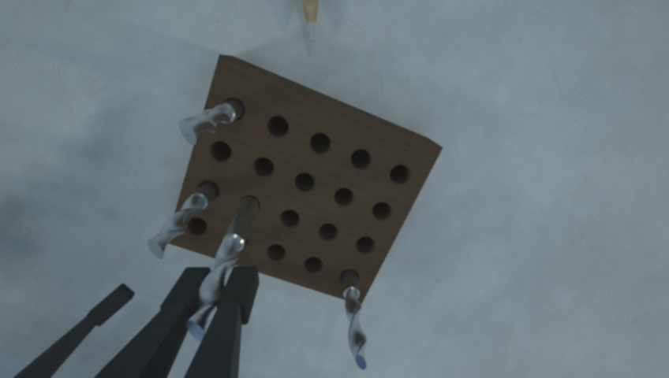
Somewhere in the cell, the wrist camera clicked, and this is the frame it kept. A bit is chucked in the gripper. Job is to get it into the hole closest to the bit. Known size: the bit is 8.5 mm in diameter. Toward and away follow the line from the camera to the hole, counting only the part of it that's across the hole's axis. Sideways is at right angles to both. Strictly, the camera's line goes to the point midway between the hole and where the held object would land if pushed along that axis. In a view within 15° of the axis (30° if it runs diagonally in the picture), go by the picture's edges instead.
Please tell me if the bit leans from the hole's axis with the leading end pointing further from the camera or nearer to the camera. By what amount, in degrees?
3.9° nearer
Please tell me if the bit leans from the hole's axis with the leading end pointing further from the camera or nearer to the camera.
Nearer
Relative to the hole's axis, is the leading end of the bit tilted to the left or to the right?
Left
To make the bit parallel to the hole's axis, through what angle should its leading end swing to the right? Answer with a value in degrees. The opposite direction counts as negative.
2.0
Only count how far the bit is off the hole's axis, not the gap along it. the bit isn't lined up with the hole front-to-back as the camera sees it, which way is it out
forward, toward the camera
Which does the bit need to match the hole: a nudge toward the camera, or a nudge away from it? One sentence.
It needs a nudge away from the camera.
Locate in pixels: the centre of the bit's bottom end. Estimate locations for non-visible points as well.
(249, 203)
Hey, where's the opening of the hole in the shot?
(249, 205)
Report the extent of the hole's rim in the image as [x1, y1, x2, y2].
[240, 196, 259, 214]
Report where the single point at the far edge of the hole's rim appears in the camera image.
(245, 212)
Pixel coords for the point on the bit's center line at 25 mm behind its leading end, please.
(238, 230)
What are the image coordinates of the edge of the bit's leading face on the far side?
(247, 209)
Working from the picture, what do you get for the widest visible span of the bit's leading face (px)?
14
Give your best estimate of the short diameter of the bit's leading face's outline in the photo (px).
12
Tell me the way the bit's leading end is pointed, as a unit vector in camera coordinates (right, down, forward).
[-0.03, -0.41, 0.91]
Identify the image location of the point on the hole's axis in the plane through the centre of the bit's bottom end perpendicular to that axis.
(246, 212)
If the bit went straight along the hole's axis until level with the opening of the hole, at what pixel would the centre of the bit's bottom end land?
(253, 196)
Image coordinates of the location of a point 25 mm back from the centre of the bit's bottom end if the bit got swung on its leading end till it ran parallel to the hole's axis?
(238, 226)
